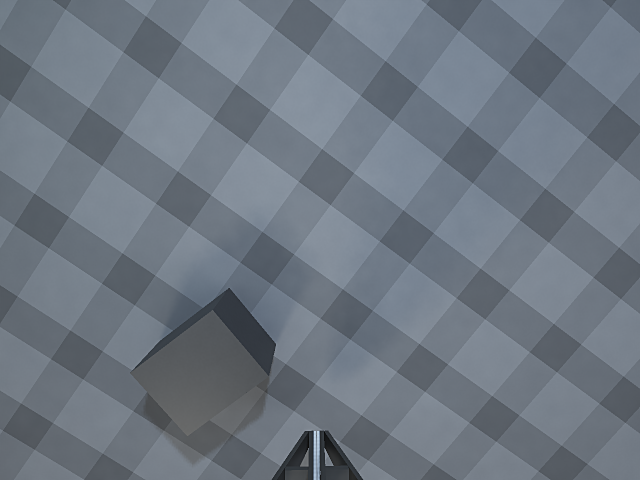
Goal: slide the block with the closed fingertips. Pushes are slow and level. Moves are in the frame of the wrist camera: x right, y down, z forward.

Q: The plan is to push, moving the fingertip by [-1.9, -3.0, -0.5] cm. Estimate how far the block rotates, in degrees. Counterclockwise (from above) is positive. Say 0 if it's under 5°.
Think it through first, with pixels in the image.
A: The push goes from [316, 438] to [256, 354].
In the image, it goes mostly up.
The center of mass is at [209, 357]. Projected to the push's height, it's at [207, 361].
The push's line passes right of the center of mass.
Pushing up, right of the center of mass, turns it counterclockwise.
Answer: 25

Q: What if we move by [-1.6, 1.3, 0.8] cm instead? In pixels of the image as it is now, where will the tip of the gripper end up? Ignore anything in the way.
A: [273, 463]
